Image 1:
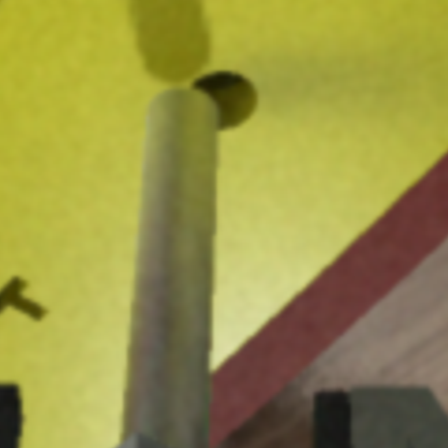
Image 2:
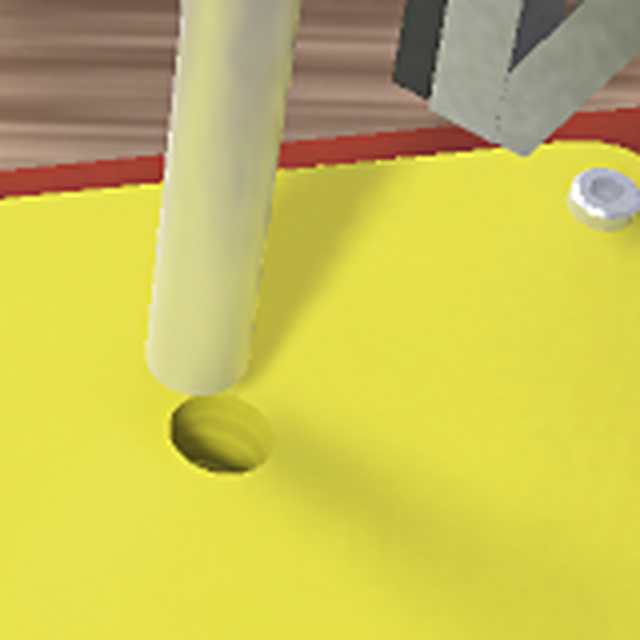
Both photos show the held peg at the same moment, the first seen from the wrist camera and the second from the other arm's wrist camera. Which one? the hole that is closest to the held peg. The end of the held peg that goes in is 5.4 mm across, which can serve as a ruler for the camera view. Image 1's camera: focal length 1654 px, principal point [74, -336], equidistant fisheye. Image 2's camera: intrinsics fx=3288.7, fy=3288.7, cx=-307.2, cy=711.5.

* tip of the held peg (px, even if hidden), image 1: [183, 108]
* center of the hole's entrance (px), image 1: [221, 101]
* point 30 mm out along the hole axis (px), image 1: [244, 376]
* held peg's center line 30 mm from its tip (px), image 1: [165, 427]
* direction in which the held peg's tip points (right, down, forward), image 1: [0.09, -0.45, 0.89]
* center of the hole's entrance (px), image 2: [221, 433]
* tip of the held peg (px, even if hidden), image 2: [196, 363]
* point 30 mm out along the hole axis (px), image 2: [356, 4]
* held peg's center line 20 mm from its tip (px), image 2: [230, 96]
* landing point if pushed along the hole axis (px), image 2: [187, 392]
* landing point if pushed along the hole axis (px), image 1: [182, 90]
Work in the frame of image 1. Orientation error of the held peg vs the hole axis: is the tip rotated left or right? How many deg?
right, 4°
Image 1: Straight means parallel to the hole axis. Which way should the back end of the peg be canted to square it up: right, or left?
It should be canted right.
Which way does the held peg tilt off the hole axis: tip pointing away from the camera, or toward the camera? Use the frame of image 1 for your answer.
toward
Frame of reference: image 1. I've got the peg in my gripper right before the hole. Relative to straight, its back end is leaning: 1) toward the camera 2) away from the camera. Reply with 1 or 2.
2
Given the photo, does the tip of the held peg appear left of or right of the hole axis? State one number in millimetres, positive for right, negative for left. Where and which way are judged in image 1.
-3
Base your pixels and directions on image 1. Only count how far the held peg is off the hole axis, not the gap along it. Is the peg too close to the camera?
Yes.
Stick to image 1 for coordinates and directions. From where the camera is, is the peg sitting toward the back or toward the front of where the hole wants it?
front
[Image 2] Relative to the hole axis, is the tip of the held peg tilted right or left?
right
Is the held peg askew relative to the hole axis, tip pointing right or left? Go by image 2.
right
